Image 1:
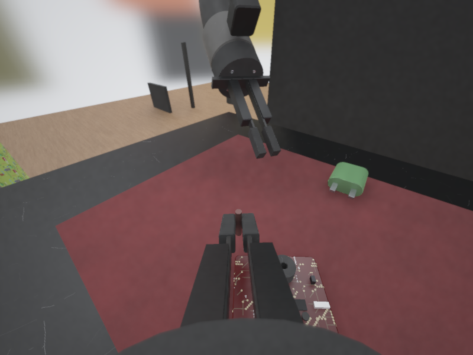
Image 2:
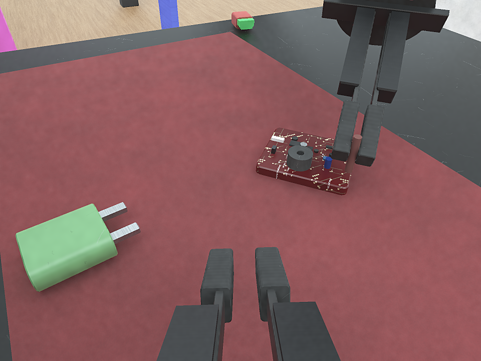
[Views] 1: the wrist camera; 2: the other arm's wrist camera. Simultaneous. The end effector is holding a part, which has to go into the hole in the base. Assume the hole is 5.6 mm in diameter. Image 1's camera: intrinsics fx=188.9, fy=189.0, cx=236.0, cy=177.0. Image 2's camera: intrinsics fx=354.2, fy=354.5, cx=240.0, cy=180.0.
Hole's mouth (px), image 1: (283, 265)
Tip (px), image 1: (238, 233)
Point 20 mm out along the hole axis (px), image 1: (287, 251)
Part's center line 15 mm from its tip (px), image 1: (238, 222)
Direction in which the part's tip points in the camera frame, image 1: [0.01, 0.81, 0.59]
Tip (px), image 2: (348, 170)
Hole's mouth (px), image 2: (300, 152)
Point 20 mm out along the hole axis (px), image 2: (304, 130)
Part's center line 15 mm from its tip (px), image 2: (353, 153)
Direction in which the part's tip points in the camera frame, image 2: [-0.01, 0.75, 0.66]
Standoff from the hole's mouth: 10.8 mm
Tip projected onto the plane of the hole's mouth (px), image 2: (345, 182)
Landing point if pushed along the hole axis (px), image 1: (238, 240)
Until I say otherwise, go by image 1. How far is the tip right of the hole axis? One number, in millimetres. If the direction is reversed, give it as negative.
-40.3
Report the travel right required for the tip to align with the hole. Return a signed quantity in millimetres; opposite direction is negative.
40.3
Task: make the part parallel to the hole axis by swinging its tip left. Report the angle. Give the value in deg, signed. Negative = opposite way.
0
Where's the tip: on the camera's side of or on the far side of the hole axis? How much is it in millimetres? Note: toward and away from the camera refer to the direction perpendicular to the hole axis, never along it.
16.6 mm to the far side
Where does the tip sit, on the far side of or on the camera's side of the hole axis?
Far side
